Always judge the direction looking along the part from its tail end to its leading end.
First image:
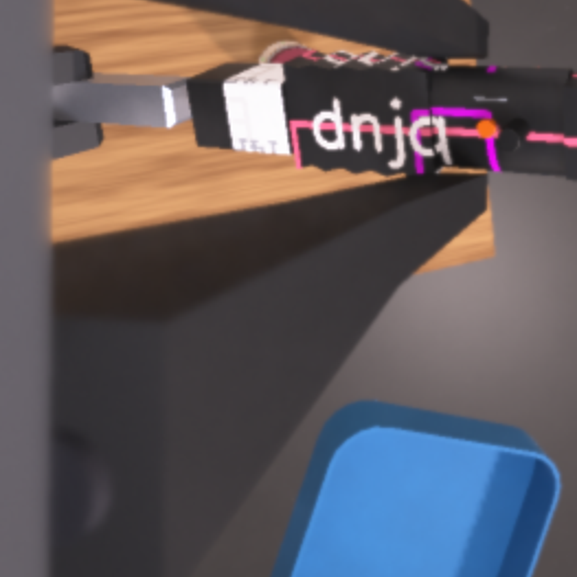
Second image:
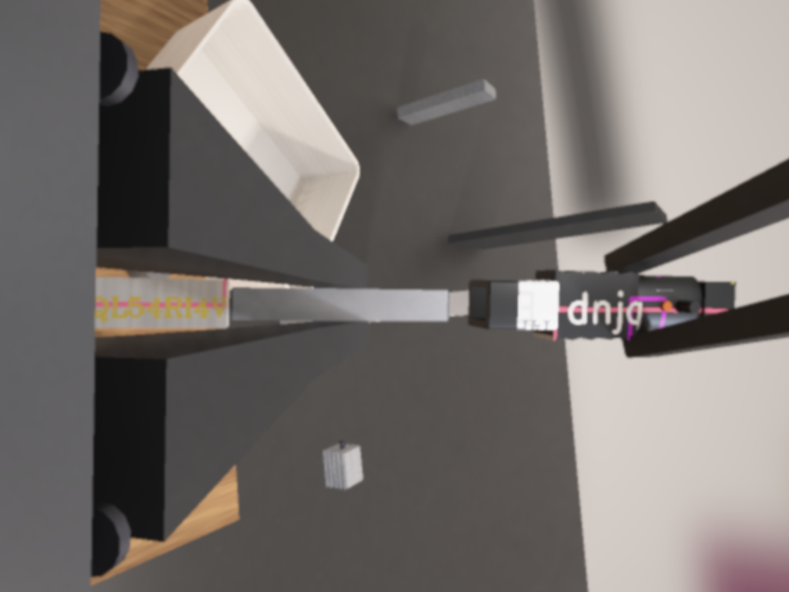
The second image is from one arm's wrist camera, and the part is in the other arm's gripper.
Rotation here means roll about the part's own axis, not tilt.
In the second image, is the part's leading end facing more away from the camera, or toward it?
Toward

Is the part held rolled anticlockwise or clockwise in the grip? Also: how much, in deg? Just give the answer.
Anticlockwise, 18°
